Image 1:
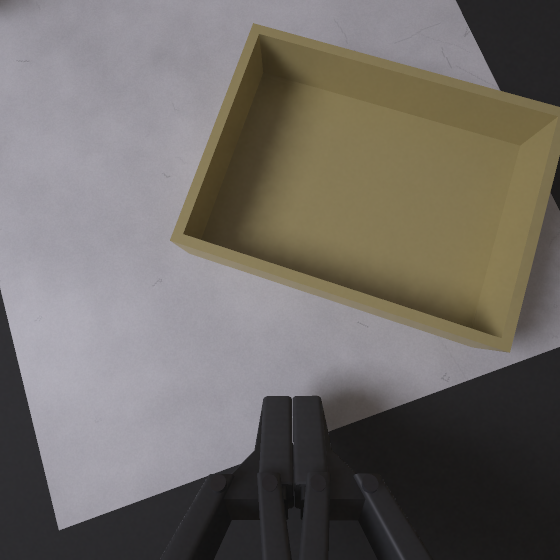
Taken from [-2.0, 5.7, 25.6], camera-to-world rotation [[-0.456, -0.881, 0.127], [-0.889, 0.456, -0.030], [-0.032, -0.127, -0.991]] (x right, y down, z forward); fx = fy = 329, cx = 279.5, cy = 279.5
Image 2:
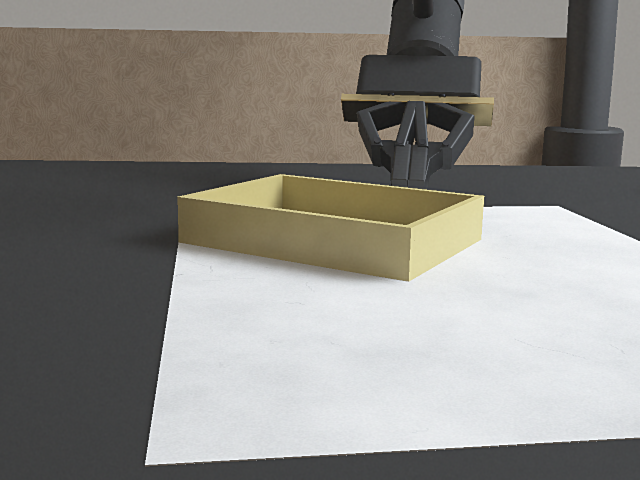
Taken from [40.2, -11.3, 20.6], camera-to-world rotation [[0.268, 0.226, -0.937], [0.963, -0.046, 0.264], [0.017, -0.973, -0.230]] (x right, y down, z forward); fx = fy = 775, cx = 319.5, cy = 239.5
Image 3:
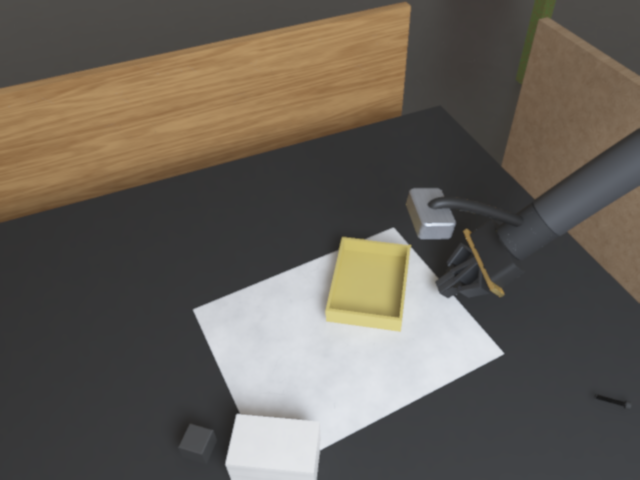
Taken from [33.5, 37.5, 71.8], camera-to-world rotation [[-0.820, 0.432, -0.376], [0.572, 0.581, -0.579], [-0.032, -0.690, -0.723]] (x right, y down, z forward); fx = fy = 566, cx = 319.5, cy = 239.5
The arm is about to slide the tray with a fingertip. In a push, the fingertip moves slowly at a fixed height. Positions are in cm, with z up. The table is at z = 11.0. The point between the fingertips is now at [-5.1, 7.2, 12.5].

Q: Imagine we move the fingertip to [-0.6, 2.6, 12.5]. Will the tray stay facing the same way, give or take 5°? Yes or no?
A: Yes

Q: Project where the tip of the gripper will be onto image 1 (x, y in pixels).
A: [341, 255]

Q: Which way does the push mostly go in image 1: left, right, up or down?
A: up

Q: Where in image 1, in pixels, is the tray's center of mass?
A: [362, 192]

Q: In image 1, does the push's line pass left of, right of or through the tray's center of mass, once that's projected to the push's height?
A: Through it

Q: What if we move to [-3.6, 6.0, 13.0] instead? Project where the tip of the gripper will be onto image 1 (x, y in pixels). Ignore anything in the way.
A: [301, 364]
